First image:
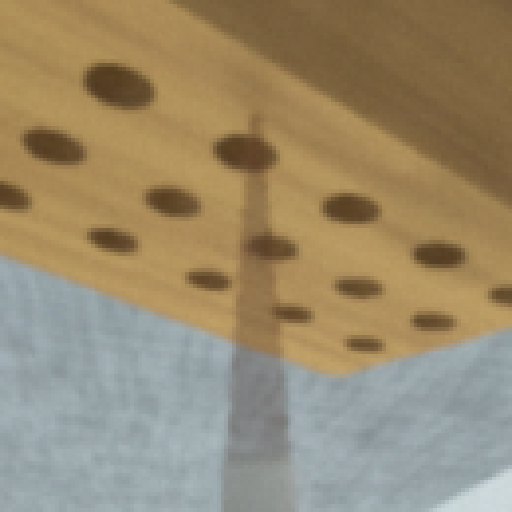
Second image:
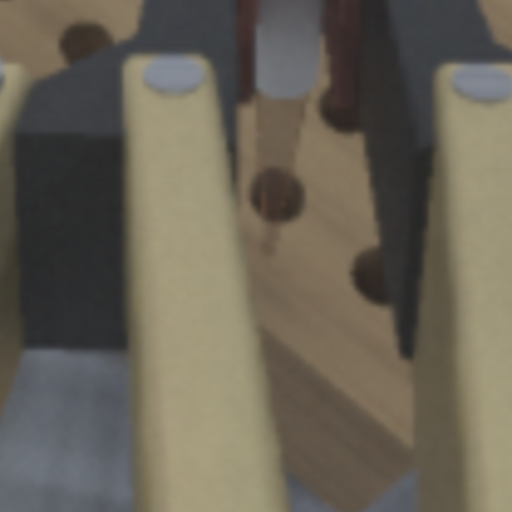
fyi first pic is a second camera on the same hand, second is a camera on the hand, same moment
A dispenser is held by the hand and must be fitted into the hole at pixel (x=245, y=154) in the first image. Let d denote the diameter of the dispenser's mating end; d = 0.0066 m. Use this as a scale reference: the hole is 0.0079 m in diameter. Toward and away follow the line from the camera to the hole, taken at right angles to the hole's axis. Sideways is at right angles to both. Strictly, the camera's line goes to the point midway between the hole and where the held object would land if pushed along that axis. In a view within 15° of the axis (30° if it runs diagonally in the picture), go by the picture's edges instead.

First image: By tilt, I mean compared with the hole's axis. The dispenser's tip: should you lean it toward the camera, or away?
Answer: away

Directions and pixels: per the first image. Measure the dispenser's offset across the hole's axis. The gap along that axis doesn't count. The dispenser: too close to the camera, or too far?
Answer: Too close

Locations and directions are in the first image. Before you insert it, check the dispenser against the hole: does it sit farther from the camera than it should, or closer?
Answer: Closer

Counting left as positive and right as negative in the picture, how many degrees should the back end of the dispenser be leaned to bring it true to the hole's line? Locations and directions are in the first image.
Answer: 8°

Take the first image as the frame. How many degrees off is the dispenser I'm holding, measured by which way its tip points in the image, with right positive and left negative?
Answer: -8°
